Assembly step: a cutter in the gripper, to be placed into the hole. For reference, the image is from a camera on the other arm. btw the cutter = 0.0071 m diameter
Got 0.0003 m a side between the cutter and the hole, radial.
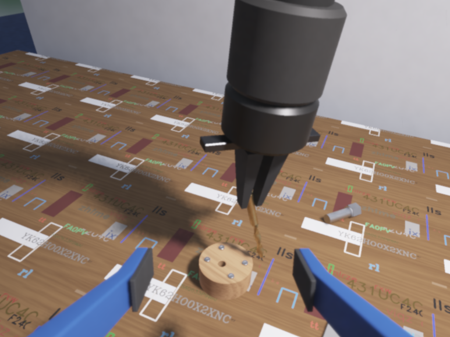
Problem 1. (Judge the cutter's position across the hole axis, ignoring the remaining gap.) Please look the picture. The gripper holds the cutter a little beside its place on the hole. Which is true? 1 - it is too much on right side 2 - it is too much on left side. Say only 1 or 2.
1
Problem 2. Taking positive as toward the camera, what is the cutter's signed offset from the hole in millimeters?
-8.2 mm
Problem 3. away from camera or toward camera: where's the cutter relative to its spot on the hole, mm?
away from camera, 8.2 mm
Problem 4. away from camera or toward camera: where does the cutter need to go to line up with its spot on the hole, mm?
toward camera, 8.2 mm
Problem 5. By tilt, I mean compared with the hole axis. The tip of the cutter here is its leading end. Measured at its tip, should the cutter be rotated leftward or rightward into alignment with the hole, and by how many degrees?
Leftward, 15°
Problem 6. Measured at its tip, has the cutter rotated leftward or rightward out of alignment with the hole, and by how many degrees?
Rightward, 15°
